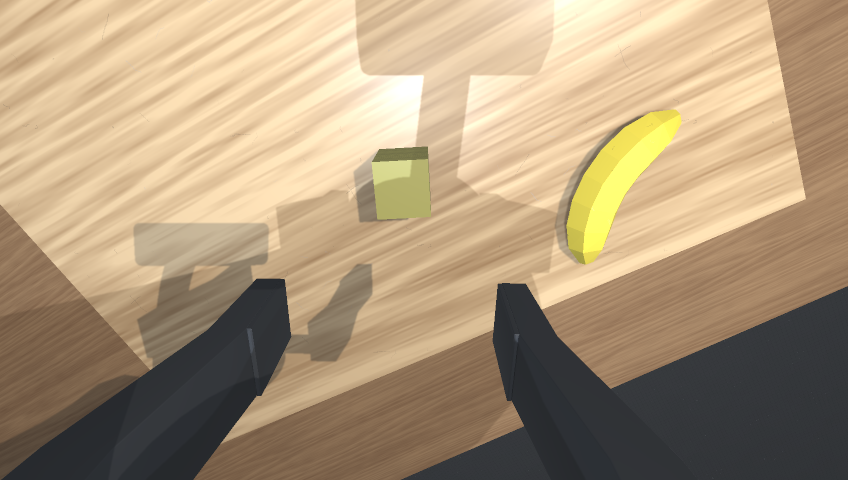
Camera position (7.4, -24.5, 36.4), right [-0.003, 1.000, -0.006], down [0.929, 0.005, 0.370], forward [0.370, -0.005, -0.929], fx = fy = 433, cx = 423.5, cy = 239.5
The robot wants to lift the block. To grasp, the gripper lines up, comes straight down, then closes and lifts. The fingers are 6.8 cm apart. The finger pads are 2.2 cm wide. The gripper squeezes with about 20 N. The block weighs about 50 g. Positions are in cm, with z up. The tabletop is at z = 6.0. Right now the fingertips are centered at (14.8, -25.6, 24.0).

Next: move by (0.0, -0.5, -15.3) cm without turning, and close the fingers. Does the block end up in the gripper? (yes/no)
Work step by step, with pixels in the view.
Open fingertips: (349, 187) and (452, 189)
Their height above the table: 2.7 cm
Way in: clear.
The fingers overlap it by 1.8 cm from their tips.
Width at the pads: 3.4 cm
Once gripped, the pads press on it head-on.
Weight: about 50 g
Center of mass: (403, 181), 0.4 cm horizontally from the middle of where it's gripped
The pads can hold that.
Answer: yes

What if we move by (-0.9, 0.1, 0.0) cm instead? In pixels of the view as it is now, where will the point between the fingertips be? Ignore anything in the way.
(394, 286)

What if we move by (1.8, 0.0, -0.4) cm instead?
(393, 348)

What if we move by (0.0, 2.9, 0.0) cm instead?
(478, 311)

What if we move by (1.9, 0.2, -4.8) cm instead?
(406, 292)
